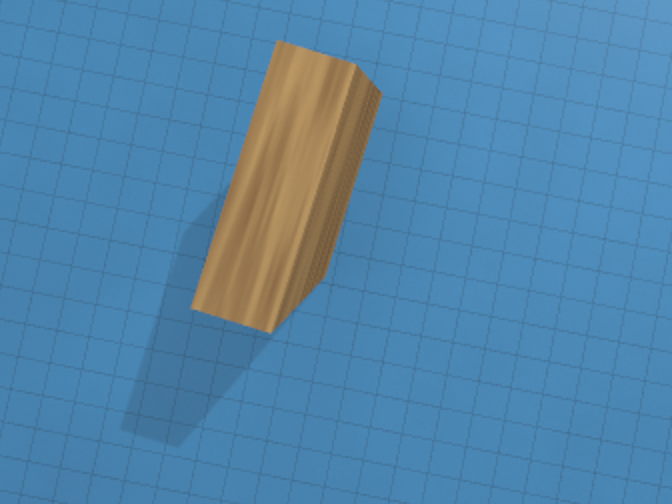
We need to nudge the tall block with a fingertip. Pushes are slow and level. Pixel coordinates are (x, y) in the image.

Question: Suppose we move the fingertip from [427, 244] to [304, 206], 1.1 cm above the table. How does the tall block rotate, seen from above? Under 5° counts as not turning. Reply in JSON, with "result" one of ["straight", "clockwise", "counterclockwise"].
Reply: {"result": "clockwise"}
